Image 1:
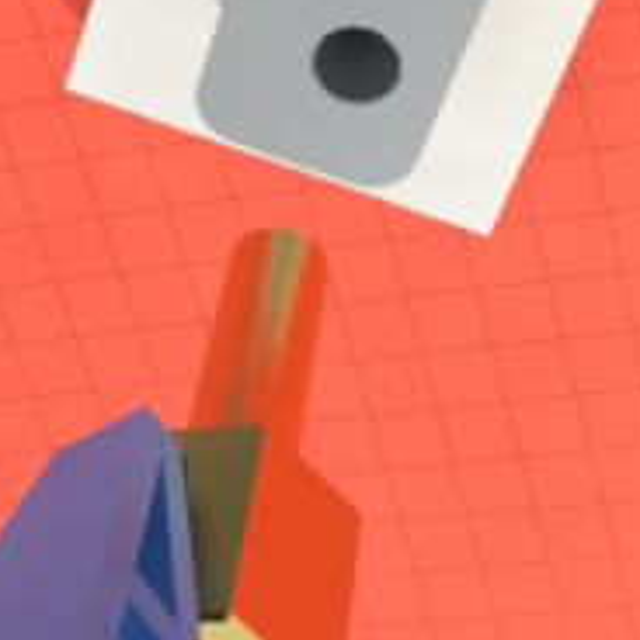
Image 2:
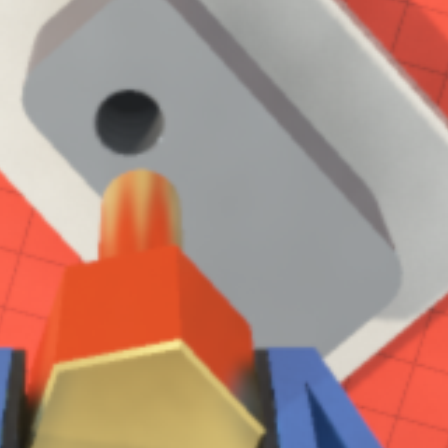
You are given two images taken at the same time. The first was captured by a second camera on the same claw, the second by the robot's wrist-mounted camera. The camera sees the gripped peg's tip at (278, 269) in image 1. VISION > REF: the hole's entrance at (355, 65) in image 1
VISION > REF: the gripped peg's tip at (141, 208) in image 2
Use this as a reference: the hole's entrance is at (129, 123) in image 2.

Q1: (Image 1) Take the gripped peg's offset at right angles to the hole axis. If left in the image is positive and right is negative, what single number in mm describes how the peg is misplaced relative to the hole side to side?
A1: +4.2 mm
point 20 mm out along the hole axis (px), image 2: (128, 172)
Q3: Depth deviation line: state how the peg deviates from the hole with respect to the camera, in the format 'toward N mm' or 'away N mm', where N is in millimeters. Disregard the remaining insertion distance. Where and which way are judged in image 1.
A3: away 0.9 mm
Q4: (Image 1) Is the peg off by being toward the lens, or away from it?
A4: Away from the lens, 0.9 mm.
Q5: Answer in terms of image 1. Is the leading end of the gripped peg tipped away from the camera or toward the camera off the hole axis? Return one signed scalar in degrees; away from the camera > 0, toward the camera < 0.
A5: 0
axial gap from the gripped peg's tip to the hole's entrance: 41.1 mm
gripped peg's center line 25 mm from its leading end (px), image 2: (140, 300)
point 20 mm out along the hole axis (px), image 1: (339, 156)
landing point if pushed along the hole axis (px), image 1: (321, 65)
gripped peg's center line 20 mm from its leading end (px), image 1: (251, 401)
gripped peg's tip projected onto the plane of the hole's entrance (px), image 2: (141, 100)
